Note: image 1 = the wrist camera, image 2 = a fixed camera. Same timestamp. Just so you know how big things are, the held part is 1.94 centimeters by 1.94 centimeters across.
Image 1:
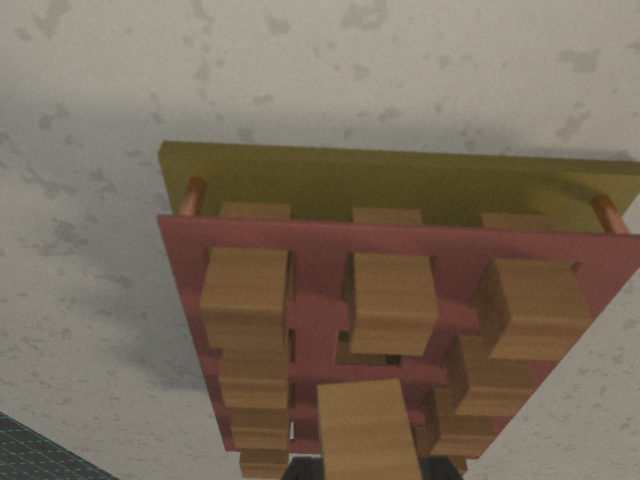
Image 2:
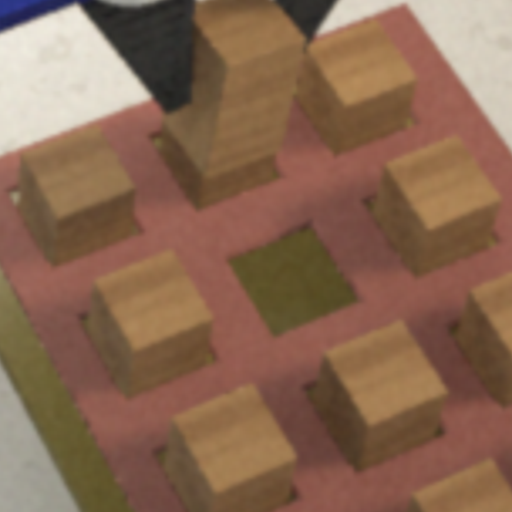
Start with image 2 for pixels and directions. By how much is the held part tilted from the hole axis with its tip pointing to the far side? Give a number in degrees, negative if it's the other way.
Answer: -7
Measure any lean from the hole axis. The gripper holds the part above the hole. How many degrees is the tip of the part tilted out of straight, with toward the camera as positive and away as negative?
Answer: +7°
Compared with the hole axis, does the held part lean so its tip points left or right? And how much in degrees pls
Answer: Left, 2°
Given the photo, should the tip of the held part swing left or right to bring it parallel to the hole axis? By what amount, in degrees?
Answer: Right, 2°
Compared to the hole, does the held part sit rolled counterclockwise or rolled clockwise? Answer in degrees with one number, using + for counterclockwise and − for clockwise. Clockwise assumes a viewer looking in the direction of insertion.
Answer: 2
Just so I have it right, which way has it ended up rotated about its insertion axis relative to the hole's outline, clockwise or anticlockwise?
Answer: Anticlockwise
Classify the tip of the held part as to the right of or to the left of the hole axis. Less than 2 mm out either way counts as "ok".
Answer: Left
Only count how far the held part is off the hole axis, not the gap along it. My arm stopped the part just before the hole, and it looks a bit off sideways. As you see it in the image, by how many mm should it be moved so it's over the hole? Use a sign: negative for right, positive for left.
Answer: -21.3 mm
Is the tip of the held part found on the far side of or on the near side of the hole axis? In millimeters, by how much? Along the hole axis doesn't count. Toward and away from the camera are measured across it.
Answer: Far side, 14.9 mm
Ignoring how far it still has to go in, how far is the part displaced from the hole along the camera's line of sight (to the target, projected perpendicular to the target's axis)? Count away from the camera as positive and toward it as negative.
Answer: +14.9 mm
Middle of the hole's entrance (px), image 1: (370,351)
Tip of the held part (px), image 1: (356,401)
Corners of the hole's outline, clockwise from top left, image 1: (339,332), (410,334), (398,369), (334,366)
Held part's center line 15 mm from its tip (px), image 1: (365,462)
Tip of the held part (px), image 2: (220,135)
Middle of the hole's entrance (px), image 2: (293,278)
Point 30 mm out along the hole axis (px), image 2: (308,203)
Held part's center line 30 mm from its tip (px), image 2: (239,41)
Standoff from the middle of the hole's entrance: 28.3 mm
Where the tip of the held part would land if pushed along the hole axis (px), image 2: (209,207)
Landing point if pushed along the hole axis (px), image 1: (352,307)
